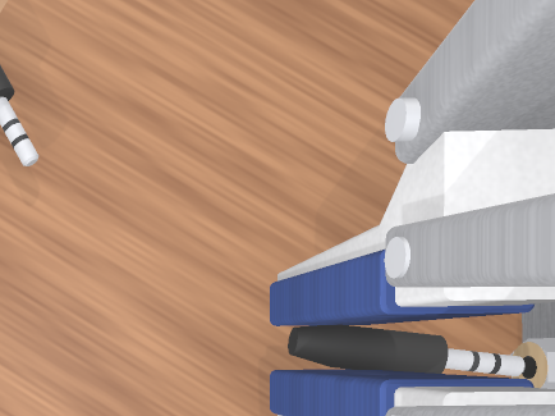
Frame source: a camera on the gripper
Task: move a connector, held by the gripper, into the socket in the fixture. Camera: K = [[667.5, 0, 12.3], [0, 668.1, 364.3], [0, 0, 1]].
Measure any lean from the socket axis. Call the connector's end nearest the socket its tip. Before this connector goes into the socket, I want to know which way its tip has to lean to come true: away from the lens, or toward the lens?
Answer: Away from the lens
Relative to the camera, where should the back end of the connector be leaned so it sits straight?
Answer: Toward the camera
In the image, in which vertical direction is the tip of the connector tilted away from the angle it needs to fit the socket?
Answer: Down
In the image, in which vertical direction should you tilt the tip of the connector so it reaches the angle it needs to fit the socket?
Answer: Up
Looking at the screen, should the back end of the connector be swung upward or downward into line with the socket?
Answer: downward
